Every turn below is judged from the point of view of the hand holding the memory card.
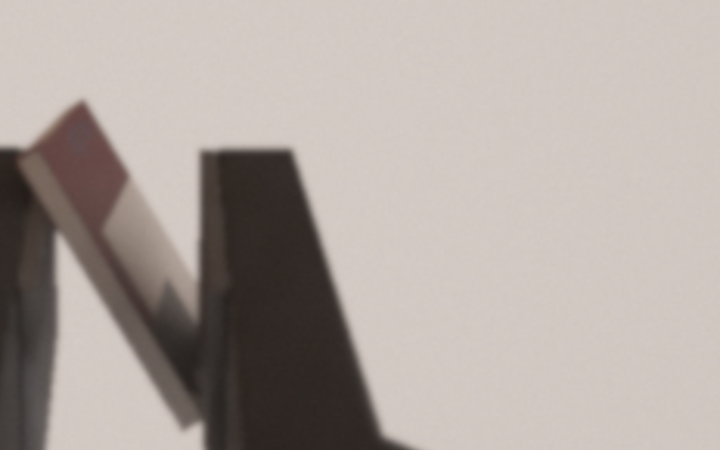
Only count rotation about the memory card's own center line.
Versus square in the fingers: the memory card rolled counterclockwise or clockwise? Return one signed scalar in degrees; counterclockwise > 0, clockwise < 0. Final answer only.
31

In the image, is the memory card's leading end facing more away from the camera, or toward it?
away

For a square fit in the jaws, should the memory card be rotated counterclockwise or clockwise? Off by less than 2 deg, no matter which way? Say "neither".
clockwise
